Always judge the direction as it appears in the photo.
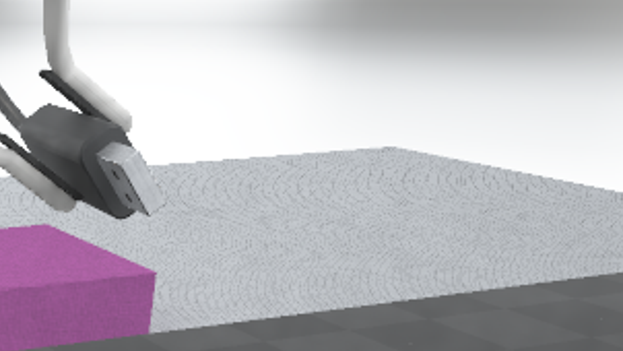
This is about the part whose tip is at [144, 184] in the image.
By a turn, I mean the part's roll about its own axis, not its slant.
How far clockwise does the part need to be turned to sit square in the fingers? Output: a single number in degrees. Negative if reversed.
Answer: -18
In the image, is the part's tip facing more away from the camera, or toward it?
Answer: toward
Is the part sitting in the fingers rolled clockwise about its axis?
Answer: yes
